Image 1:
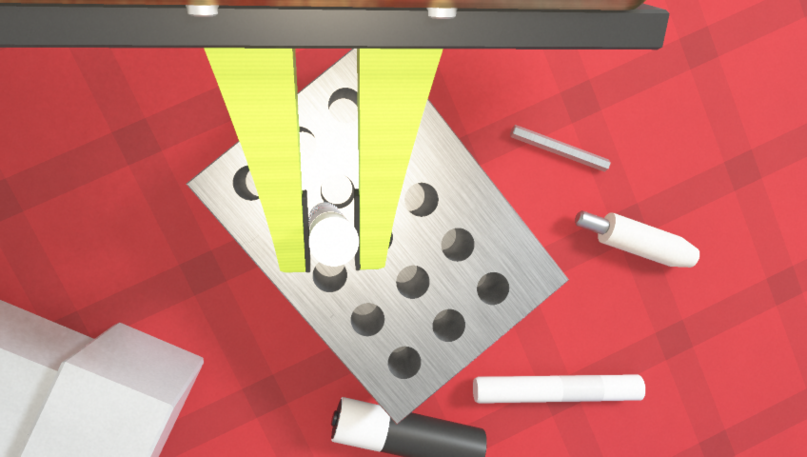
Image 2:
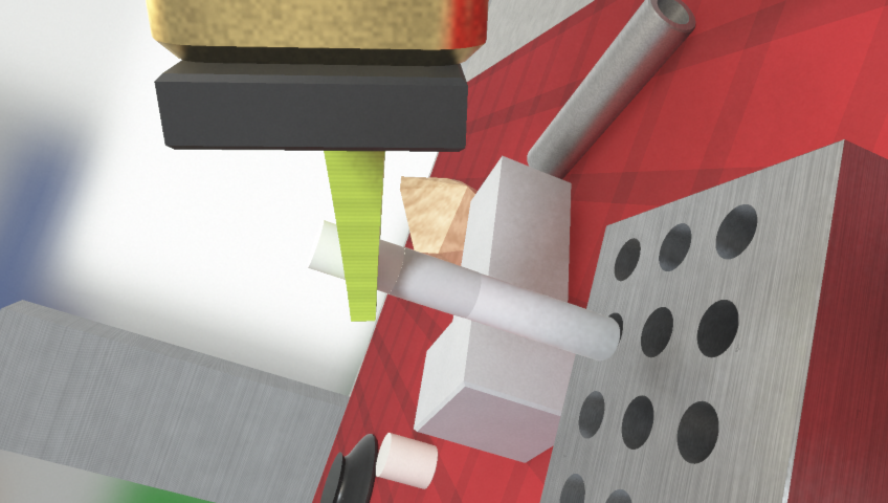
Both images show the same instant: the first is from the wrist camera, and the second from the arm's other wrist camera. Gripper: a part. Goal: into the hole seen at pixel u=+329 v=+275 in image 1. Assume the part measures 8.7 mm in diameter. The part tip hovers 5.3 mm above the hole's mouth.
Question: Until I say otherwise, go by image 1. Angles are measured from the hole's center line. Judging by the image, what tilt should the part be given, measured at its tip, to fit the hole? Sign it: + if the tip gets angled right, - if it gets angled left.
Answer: 2°
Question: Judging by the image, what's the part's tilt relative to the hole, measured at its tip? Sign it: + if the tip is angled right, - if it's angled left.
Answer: -2°
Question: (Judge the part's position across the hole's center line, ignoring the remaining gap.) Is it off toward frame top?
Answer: Yes
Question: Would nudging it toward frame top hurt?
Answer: Yes
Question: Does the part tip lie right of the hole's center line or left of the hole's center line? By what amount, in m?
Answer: 0.0012 m left
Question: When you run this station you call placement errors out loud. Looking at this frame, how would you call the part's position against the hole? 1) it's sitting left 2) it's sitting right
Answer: 1
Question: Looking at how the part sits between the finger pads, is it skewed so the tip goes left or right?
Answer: Left
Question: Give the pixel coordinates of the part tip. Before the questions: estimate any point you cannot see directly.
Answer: [324, 217]
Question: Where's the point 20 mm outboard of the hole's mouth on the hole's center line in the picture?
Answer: [329, 288]
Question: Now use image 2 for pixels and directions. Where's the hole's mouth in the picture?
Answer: [591, 414]
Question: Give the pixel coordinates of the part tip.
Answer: [608, 340]
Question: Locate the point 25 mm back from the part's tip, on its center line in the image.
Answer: [492, 302]
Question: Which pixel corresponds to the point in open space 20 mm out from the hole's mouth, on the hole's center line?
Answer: [503, 386]
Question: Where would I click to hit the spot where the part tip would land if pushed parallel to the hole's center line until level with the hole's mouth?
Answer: [631, 348]
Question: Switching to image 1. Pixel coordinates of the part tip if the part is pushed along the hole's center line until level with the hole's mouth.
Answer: [324, 216]
